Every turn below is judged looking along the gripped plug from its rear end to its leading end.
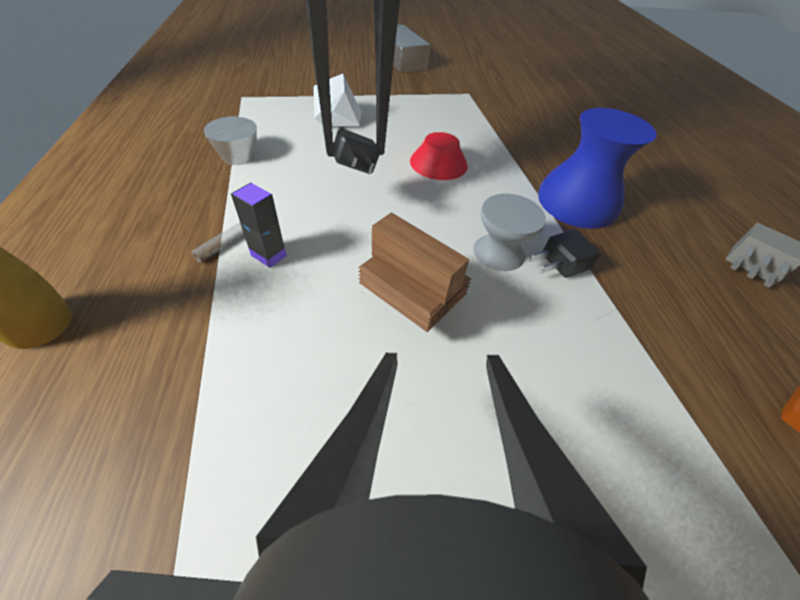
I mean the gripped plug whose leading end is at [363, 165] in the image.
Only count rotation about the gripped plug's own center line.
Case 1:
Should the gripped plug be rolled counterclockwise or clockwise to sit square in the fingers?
clockwise
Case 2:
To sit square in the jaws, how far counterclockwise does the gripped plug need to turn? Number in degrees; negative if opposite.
-21
